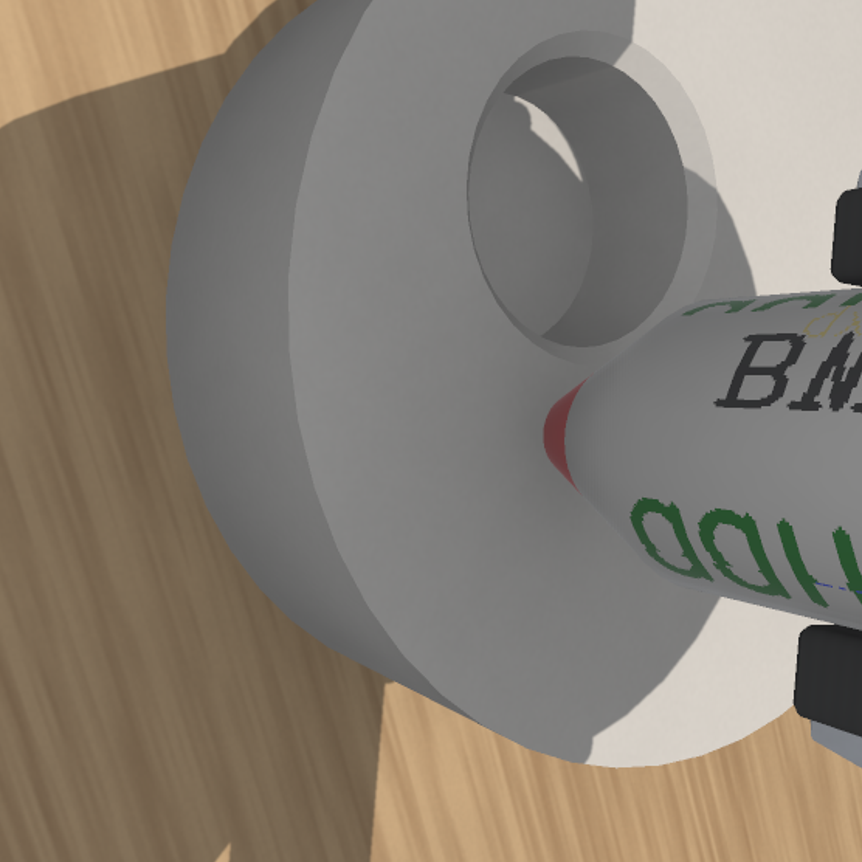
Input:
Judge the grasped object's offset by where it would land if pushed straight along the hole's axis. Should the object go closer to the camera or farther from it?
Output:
Farther

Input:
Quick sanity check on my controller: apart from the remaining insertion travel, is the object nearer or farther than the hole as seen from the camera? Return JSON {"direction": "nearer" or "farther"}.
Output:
{"direction": "nearer"}

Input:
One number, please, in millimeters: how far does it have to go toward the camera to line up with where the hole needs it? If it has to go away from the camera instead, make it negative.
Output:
-5 mm

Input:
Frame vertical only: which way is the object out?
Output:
Toward the bottom

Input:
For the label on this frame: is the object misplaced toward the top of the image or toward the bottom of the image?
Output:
Bottom

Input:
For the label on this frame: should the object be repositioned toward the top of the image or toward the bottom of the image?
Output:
Top
